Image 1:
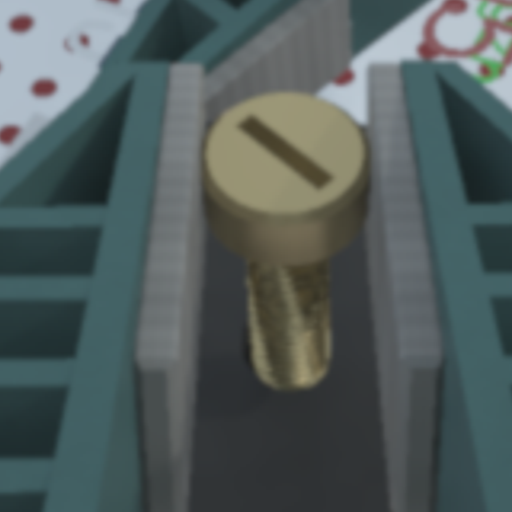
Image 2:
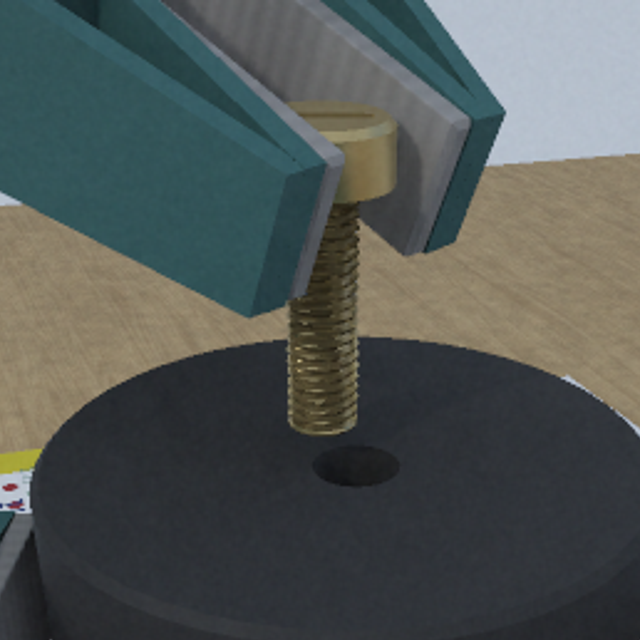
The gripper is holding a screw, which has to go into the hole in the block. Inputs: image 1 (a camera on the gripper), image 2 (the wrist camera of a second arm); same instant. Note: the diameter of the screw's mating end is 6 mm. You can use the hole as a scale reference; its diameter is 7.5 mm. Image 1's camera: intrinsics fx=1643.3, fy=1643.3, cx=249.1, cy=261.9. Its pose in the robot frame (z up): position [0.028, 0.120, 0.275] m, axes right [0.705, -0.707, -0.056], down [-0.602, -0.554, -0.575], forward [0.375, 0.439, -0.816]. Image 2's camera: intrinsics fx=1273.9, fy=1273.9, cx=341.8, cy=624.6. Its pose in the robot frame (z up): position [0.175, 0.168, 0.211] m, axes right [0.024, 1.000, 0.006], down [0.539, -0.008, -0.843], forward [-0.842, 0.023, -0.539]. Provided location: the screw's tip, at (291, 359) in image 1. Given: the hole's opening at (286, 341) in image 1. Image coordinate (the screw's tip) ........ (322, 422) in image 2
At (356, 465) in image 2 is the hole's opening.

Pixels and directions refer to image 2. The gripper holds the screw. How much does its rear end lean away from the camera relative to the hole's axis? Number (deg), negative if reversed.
1.1
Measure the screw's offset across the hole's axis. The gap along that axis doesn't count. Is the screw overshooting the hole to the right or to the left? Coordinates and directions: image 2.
left
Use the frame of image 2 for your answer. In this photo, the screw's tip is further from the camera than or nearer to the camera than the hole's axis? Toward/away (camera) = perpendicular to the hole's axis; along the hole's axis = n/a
further
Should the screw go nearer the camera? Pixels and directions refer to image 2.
Yes
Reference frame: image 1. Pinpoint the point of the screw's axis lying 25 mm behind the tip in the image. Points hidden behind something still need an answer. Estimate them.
(284, 151)
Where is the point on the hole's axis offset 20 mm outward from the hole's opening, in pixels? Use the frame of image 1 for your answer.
(286, 183)
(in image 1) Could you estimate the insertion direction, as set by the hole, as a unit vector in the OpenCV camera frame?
[0.02, 0.60, 0.80]
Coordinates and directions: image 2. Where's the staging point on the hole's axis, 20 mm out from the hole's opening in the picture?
(357, 232)
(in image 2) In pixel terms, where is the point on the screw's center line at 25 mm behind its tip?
(321, 115)
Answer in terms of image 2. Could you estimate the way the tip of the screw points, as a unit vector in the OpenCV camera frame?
[-0.01, 0.83, 0.56]
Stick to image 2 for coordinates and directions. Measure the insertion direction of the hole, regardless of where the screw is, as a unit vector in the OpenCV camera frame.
[0.00, 0.82, 0.58]
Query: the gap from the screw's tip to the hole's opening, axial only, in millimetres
2.9 mm
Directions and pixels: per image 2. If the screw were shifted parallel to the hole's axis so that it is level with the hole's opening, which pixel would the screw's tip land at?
(323, 453)
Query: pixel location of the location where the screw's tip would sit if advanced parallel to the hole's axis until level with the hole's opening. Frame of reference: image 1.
(291, 379)
